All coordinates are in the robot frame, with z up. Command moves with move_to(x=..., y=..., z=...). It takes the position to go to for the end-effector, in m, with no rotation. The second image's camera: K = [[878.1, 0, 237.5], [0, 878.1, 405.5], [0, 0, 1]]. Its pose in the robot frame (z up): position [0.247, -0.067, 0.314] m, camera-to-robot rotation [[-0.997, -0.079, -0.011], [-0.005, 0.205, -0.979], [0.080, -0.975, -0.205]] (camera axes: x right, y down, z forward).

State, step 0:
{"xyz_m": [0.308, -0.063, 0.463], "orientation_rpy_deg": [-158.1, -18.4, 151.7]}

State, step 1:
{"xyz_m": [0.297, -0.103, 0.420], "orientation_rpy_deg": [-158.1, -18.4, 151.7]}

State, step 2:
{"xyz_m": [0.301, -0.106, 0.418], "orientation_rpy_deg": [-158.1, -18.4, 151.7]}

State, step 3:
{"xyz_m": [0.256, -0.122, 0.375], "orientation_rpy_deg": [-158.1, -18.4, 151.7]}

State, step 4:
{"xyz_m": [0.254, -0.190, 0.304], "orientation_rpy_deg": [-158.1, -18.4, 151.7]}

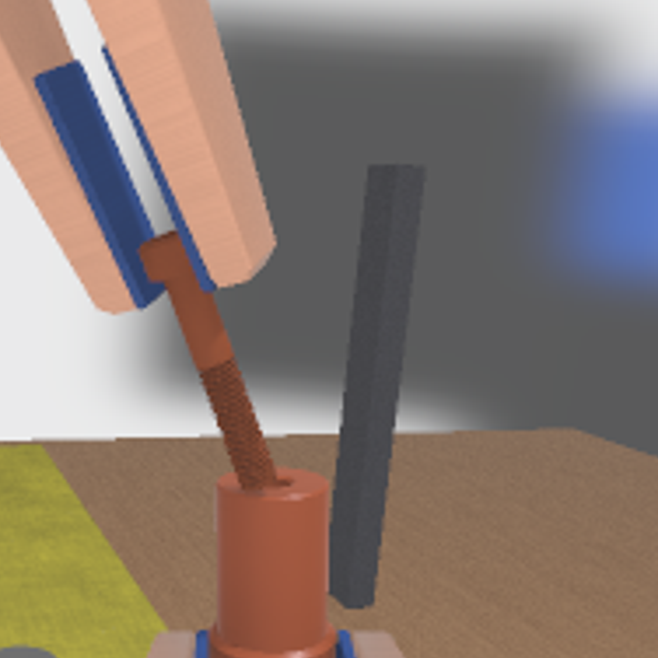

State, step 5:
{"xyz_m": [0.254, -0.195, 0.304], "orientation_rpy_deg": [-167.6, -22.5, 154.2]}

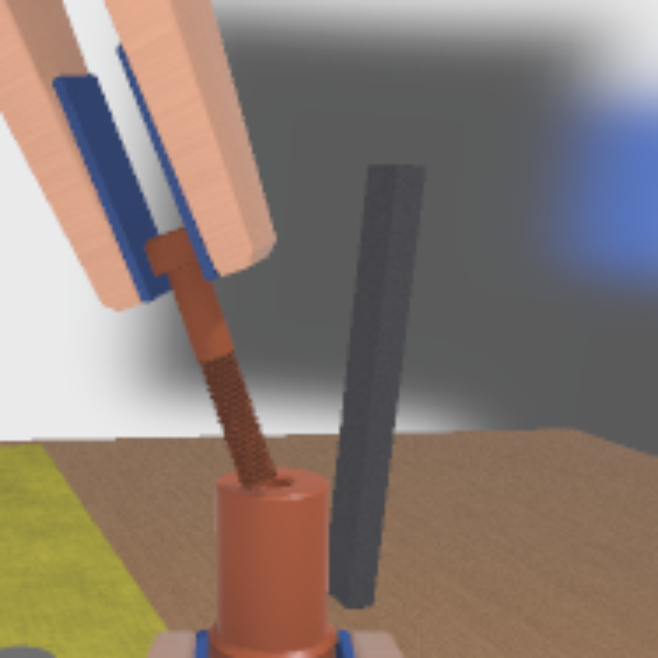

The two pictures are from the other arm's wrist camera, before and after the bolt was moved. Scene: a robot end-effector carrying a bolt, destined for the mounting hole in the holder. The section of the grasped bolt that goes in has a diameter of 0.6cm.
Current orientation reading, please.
[-167.6, -22.5, 154.2]
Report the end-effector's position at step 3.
[0.256, -0.122, 0.375]
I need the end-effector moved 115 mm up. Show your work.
Now at [0.254, -0.195, 0.304]
Move by [0.000, 0.000, 0.115]
x: 0.254 + 0.000 = 0.254
y: -0.195 + 0.000 = -0.195
z: 0.304 + 0.115 = 0.419
Final answer: move_to(x=0.254, y=-0.195, z=0.419)
